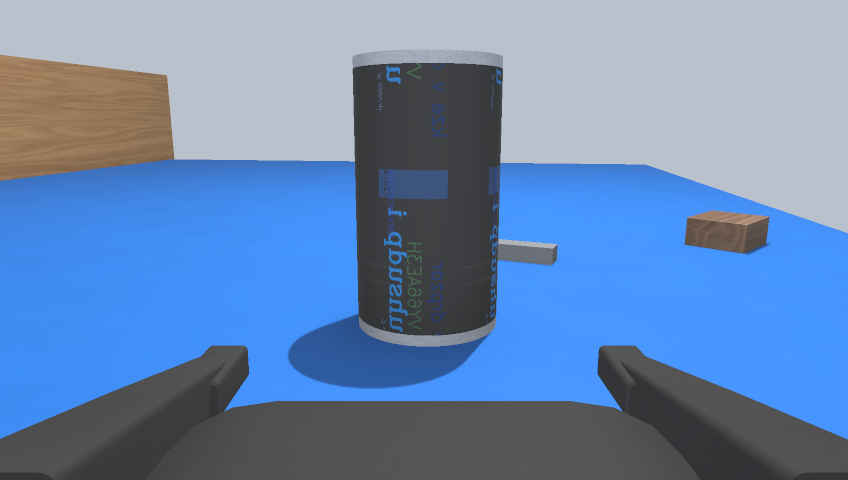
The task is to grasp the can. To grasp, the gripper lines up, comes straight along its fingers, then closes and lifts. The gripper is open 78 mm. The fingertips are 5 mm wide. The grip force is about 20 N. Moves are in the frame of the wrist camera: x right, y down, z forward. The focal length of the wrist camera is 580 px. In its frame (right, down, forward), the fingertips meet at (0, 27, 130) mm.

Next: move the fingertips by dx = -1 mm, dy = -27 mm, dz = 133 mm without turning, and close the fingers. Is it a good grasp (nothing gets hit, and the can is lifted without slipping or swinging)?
Yes
